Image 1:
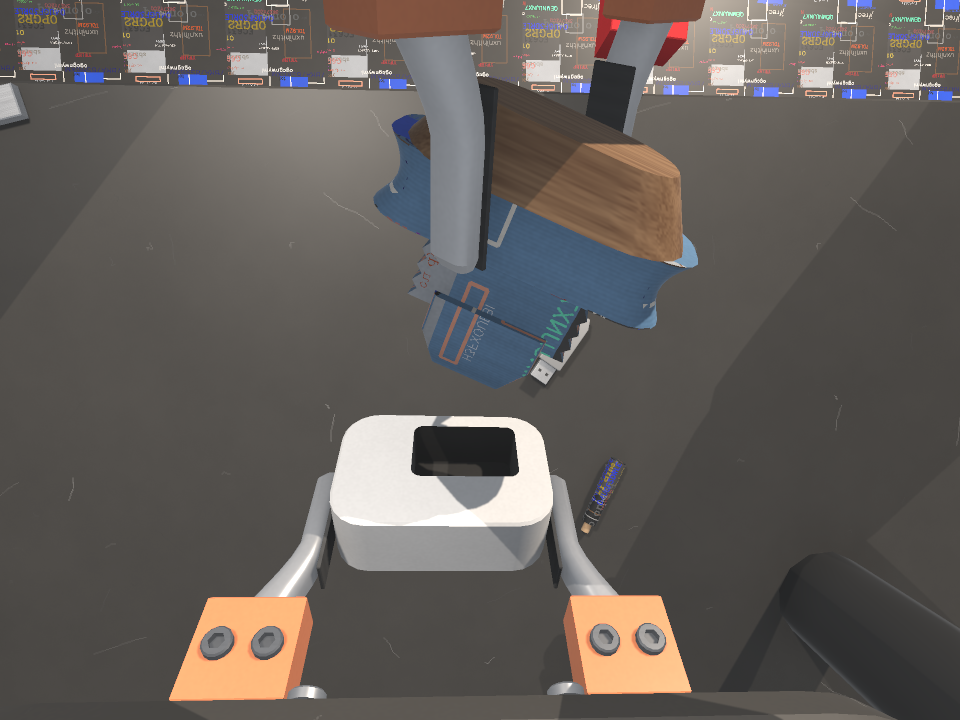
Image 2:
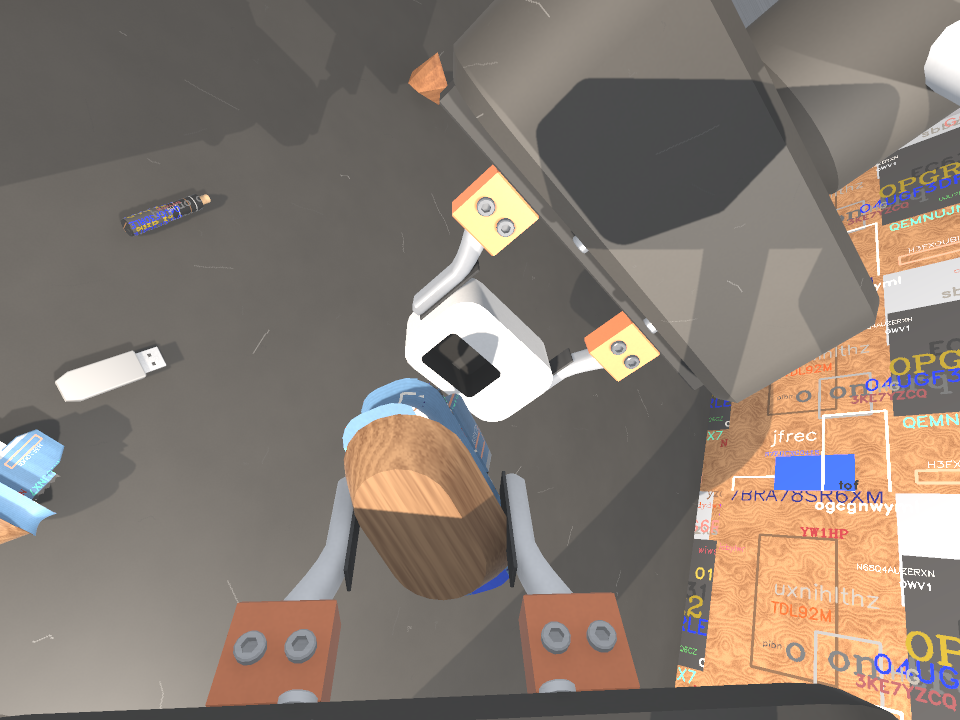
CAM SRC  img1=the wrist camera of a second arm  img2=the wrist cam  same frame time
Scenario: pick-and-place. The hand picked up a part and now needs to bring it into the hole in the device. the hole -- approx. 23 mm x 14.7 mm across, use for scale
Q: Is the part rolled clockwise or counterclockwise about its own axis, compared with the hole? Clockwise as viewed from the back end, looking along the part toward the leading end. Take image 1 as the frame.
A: Clockwise
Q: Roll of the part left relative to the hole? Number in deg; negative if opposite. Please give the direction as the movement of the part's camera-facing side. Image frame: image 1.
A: 15
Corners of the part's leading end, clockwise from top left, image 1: (442, 337), (505, 365), (497, 390), (430, 360)
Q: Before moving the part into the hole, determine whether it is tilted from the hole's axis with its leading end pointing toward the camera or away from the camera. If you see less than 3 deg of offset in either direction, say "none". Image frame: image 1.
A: none
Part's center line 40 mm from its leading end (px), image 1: (555, 174)
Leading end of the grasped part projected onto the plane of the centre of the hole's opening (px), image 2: (455, 371)
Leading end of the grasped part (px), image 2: (457, 420)
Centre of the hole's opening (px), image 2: (461, 366)
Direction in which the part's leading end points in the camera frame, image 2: [0.12, -0.39, 0.91]
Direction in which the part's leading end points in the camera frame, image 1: [-0.35, 0.74, 0.58]
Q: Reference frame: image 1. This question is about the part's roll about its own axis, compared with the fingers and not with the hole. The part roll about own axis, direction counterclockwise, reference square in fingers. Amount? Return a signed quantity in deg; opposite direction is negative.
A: 29
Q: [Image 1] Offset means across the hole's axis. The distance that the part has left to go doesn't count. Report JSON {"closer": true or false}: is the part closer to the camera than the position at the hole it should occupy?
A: {"closer": false}
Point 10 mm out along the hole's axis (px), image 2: (462, 387)
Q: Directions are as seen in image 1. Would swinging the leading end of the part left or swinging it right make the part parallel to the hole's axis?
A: Right
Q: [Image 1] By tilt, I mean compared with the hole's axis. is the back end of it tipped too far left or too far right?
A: right
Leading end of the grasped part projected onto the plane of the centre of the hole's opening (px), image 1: (464, 441)
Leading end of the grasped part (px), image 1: (468, 363)
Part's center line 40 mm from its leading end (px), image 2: (428, 513)
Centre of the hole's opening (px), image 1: (465, 450)
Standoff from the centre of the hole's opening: 2.23 cm
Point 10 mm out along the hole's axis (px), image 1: (466, 417)
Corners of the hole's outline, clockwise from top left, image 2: (418, 359), (453, 331), (503, 374), (469, 399)
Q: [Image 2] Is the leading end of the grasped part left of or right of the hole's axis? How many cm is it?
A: Left, 0.19 cm
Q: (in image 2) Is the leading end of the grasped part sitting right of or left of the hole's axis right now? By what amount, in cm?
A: Left, 0.19 cm
